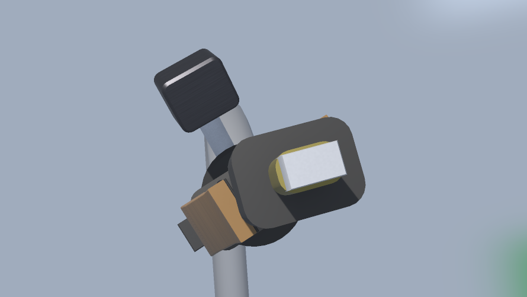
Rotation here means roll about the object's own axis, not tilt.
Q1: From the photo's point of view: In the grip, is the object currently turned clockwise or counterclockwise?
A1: Clockwise
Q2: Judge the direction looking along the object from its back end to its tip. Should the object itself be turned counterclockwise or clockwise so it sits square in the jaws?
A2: Clockwise
